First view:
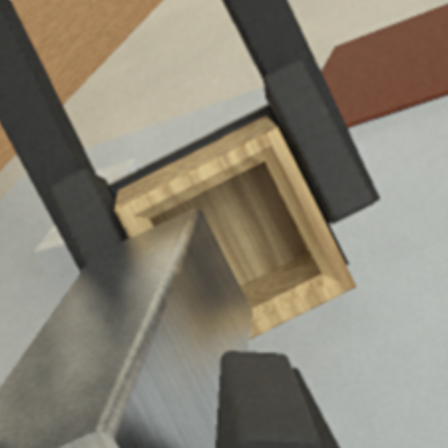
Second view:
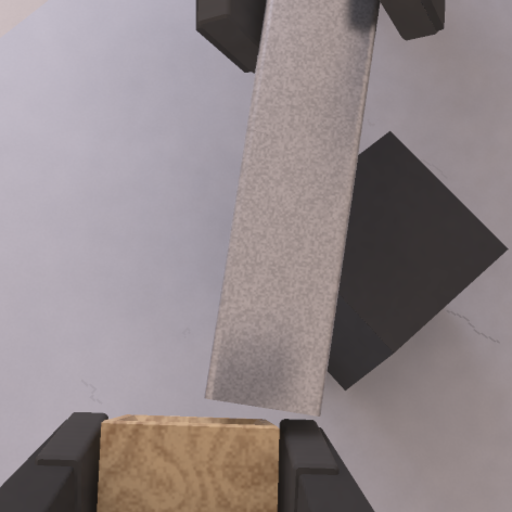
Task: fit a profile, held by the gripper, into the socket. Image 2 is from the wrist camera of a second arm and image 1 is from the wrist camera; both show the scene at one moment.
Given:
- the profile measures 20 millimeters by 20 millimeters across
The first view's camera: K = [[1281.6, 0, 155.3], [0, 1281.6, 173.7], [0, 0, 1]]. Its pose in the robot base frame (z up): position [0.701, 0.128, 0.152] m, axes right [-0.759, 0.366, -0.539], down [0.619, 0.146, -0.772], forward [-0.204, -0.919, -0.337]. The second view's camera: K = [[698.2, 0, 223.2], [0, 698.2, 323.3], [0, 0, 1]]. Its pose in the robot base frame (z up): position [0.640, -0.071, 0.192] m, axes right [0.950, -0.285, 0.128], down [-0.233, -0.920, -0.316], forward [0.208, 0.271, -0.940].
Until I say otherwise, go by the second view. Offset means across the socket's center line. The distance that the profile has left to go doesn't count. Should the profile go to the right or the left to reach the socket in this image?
The left
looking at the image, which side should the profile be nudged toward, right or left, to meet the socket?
left
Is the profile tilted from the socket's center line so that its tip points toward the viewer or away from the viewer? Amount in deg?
1° away
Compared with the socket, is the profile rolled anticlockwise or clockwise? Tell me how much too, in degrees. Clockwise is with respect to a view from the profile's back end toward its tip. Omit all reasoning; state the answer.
0°
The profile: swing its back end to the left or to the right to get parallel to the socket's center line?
Left
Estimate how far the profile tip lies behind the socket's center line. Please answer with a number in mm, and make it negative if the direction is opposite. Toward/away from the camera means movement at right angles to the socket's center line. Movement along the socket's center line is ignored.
0.6
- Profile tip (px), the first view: [170, 289]
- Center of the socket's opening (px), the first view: [236, 249]
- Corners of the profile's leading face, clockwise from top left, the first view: [85, 259], [199, 205], [256, 319], [142, 370]
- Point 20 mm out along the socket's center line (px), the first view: [245, 275]
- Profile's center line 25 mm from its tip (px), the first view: [151, 336]
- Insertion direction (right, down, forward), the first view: [0.00, -0.13, 0.99]
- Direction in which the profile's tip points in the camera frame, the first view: [0.11, -0.17, 0.98]
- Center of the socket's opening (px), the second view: [193, 419]
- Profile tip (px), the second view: [259, 405]
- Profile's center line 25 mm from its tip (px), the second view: [280, 270]
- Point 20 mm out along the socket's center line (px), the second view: [197, 309]
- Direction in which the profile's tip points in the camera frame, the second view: [-0.15, 0.99, -0.07]
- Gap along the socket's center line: 3.0 mm
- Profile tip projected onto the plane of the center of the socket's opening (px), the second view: [259, 421]
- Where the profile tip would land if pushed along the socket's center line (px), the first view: [170, 284]
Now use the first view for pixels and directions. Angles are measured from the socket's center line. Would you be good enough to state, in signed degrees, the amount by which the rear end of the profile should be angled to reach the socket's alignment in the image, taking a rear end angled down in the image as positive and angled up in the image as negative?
-2°
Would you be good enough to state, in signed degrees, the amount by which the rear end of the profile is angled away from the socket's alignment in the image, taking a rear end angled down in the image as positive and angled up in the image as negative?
+2°
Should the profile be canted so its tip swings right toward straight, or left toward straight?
Left
